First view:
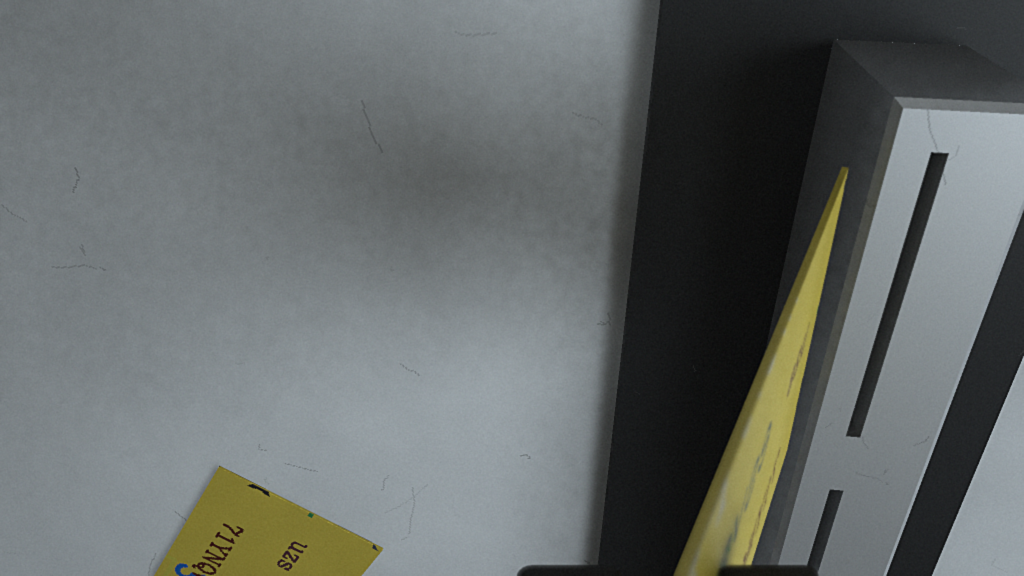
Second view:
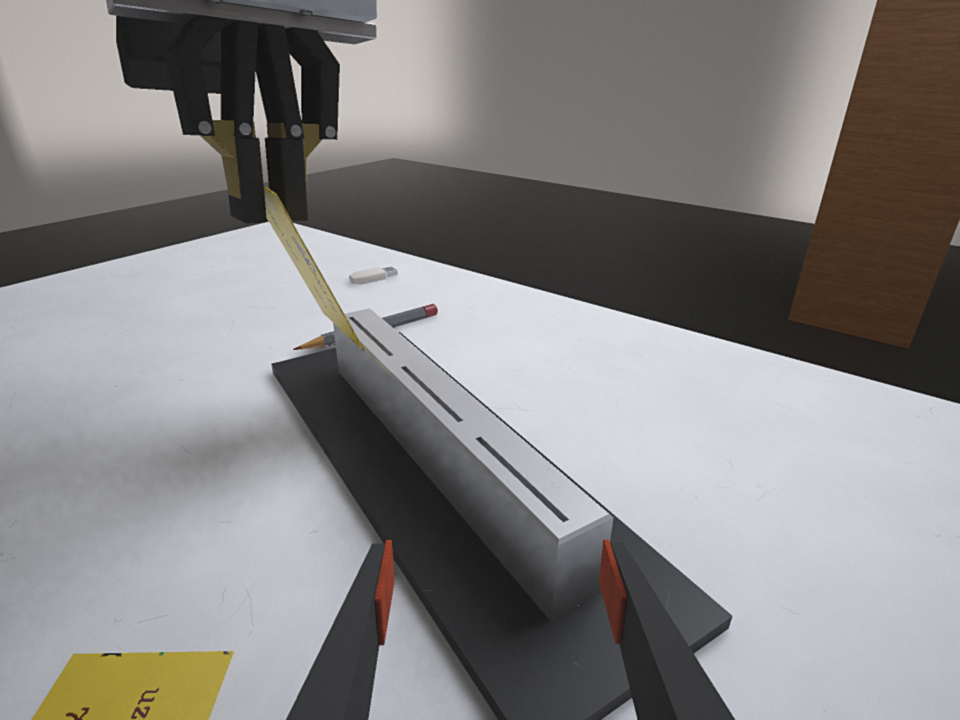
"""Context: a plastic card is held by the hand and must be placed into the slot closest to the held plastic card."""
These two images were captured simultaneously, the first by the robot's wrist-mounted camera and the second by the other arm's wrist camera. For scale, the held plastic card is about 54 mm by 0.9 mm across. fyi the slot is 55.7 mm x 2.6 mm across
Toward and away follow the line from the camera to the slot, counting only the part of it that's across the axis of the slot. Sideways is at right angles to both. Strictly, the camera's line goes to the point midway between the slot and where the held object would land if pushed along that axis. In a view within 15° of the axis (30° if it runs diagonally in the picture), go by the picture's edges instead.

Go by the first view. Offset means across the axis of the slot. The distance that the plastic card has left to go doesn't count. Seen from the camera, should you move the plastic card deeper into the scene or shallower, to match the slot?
Deeper

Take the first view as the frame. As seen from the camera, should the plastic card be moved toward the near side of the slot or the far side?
far

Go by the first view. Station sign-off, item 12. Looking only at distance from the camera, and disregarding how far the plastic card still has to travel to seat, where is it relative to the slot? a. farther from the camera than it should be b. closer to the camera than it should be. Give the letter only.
b

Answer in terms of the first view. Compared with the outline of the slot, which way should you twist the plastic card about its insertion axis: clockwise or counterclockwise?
Twist it clockwise.

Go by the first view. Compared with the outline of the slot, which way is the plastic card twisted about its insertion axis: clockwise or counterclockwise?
It's twisted counterclockwise.

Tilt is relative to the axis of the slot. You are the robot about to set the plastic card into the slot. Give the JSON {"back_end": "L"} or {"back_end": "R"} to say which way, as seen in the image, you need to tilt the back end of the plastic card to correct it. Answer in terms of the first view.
{"back_end": "R"}

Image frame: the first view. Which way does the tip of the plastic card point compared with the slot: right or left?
Right

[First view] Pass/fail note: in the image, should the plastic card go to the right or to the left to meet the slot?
To the right

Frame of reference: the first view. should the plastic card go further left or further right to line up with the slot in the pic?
further right

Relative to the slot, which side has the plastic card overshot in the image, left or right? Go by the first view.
Left
